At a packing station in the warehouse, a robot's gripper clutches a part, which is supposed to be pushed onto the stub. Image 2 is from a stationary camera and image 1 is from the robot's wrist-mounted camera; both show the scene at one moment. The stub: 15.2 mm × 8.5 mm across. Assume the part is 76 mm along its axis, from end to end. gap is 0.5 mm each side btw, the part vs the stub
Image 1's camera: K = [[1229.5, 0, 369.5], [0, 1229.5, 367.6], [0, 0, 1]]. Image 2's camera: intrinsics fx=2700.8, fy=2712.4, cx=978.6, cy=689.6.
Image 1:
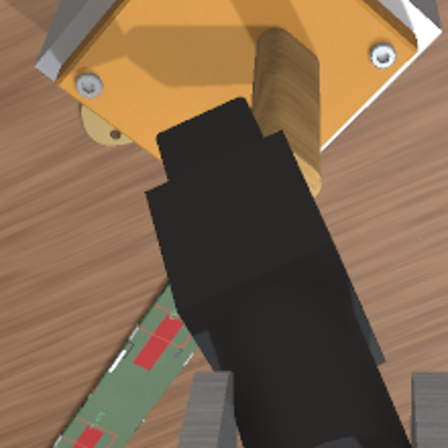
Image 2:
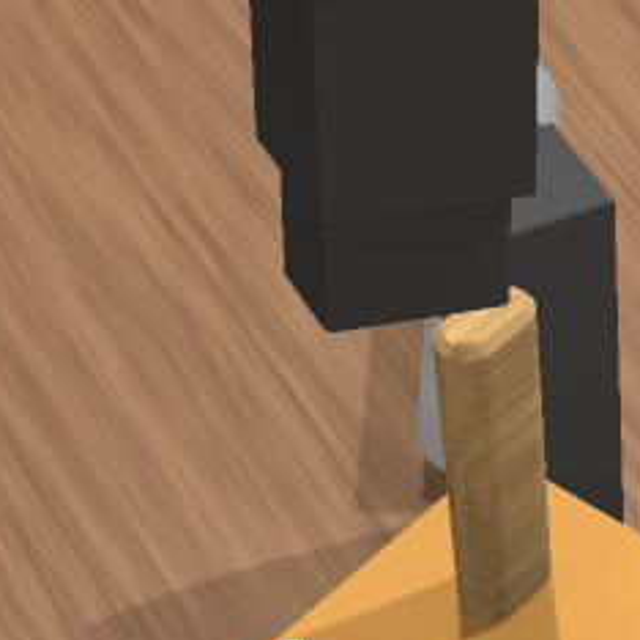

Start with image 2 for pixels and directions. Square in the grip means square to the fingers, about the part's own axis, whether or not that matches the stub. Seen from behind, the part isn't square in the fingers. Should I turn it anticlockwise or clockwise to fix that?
clockwise
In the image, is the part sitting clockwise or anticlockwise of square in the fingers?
anticlockwise
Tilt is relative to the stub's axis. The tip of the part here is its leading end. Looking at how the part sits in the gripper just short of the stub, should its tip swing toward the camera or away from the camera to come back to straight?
Its tip should swing 14° away from the camera.
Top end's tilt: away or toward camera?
away
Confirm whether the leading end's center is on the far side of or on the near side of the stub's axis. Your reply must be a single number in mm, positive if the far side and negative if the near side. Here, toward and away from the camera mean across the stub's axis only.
-9.0
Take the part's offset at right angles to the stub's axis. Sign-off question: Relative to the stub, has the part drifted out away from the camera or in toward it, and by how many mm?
In toward the camera, 9.0 mm
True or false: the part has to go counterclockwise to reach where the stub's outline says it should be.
True.
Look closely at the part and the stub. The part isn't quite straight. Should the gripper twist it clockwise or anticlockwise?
anticlockwise
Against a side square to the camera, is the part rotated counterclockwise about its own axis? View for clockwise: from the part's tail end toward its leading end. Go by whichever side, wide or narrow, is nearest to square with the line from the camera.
Yes
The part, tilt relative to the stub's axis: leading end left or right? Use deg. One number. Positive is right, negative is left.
-4
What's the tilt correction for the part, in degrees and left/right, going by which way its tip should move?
4° right
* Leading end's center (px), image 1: [225, 166]
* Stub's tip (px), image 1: [284, 176]
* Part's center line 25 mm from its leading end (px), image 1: [256, 254]
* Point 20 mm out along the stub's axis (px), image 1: [282, 236]
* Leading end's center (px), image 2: [397, 289]
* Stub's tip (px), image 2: [483, 315]
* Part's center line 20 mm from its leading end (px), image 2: [394, 132]
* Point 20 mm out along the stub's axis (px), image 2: [473, 190]
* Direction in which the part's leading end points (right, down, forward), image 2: [-0.11, 0.81, 0.58]
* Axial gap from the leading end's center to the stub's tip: 13.2 mm
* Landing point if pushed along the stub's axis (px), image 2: [406, 370]
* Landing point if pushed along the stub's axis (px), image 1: [229, 129]
